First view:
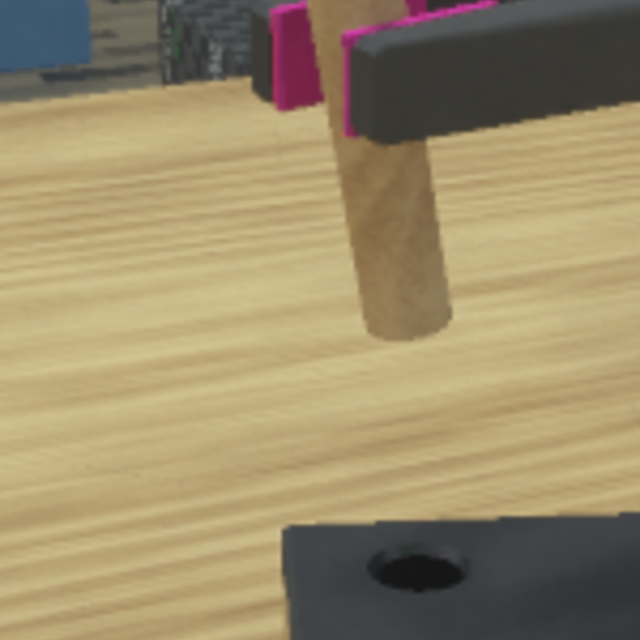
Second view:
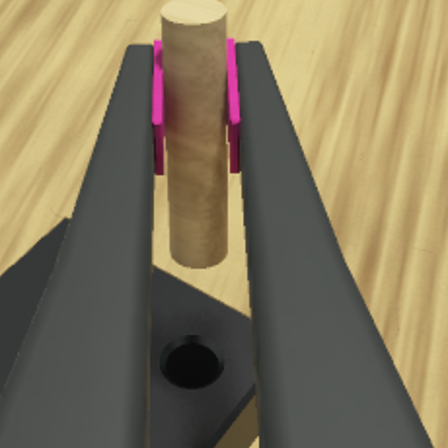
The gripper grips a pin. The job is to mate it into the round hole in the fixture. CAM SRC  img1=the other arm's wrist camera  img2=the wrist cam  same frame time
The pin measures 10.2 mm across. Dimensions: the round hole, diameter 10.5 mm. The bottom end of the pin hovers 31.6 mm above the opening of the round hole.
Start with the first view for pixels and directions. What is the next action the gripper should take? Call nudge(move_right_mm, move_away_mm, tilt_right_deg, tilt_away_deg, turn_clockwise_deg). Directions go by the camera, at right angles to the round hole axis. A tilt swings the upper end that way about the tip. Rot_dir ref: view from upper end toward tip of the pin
nudge(1.4, -1.3, 8, 7, 0)
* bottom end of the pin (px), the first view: (408, 319)
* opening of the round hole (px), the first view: (419, 566)
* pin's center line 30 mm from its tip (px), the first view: (368, 73)
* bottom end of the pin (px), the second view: (198, 250)
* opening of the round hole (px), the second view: (192, 361)
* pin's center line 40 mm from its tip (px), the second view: (194, 45)
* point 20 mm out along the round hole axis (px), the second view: (189, 294)
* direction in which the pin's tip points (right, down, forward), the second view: [0.03, 0.88, 0.48]
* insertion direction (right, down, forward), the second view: [0.03, 0.77, 0.64]
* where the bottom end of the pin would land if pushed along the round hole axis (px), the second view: (201, 360)
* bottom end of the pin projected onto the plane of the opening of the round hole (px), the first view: (408, 561)

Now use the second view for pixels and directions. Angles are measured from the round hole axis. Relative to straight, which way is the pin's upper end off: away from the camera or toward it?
Its upper end is off away from the camera.

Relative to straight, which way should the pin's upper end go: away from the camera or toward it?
Its upper end should go toward the camera.

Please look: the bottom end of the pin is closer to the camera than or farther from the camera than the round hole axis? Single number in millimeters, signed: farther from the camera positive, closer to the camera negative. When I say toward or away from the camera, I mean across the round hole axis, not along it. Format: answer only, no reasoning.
+0.1
